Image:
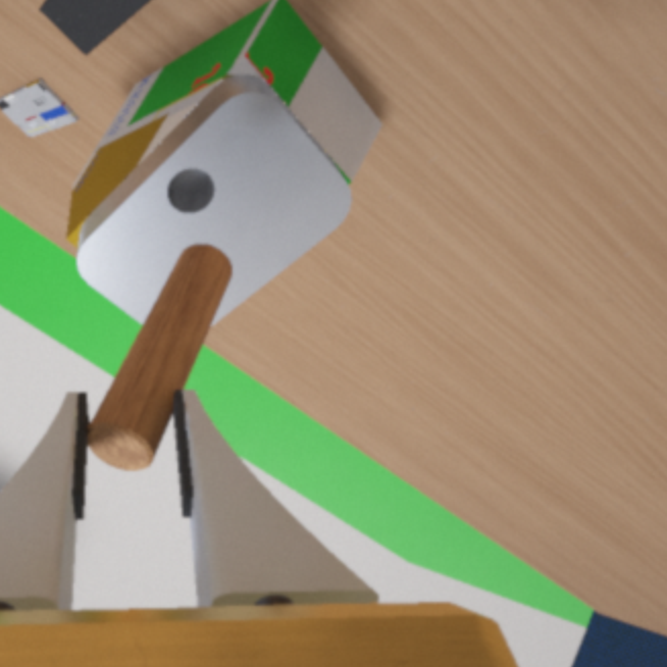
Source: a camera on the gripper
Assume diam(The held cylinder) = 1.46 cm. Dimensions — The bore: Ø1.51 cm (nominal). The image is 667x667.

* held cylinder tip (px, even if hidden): (205,265)
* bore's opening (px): (190,191)
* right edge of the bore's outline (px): (214,185)
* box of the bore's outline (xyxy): [167, 168, 214, 213]
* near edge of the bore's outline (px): (186,168)
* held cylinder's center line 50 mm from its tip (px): (139,405)
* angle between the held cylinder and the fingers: 22°
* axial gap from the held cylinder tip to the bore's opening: 45.7 mm
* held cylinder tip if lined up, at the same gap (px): (205,269)
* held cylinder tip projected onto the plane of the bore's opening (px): (190,188)

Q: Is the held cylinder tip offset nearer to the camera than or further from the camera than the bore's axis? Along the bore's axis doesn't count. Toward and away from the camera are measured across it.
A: nearer

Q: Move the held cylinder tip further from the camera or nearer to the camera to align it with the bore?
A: further

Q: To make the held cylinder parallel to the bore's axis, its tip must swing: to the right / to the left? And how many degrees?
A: left, 22°
